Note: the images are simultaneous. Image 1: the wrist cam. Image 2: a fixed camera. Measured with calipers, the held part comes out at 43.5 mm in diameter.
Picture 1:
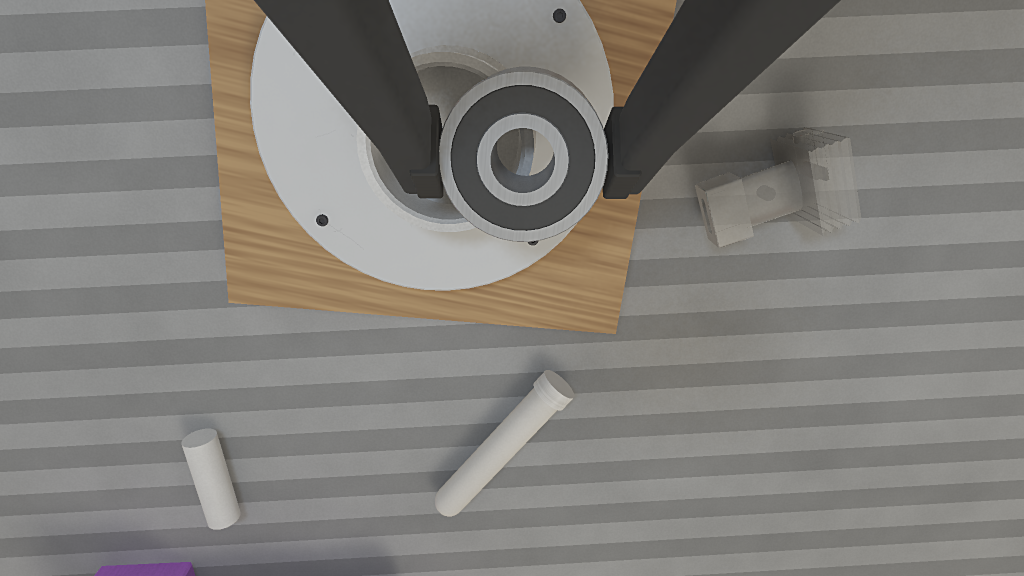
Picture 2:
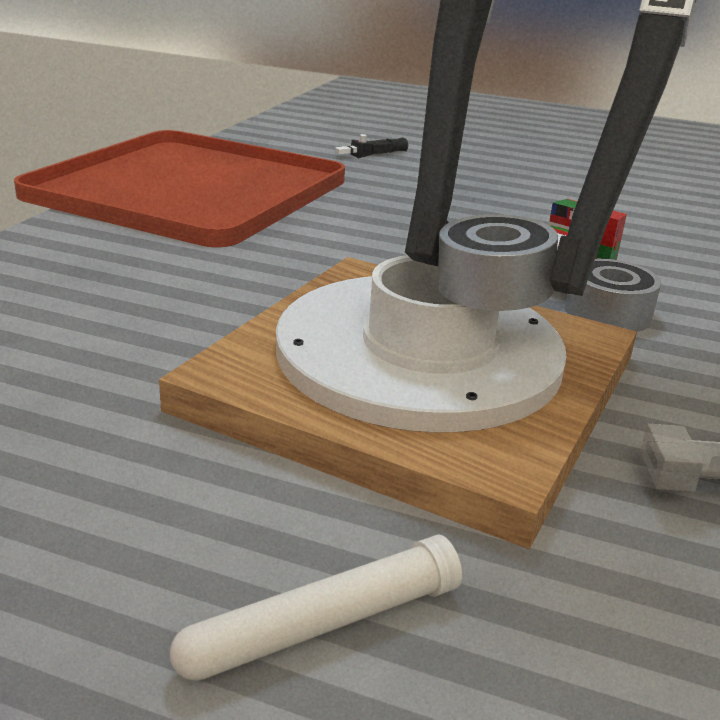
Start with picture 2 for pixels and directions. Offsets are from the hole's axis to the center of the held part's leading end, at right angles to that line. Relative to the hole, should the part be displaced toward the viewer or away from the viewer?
Away from the viewer
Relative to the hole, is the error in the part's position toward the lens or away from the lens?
Toward the lens
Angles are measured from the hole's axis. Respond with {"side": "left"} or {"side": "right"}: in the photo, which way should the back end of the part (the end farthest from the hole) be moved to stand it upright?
{"side": "right"}
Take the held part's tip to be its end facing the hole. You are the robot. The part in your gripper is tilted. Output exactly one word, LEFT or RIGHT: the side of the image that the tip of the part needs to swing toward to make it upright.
LEFT
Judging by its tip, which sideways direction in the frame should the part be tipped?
Left
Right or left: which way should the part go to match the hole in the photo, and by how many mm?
Left, 22 mm
